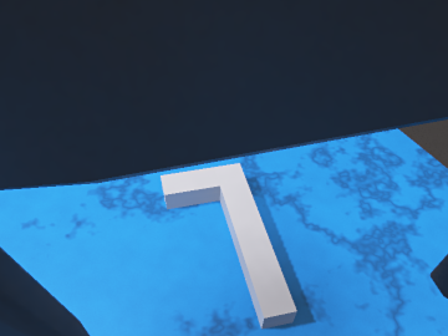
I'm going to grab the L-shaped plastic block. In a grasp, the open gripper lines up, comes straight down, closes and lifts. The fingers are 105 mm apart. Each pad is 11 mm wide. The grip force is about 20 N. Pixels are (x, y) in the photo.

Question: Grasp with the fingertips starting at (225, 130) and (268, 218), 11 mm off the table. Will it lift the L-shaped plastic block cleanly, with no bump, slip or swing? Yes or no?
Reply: No
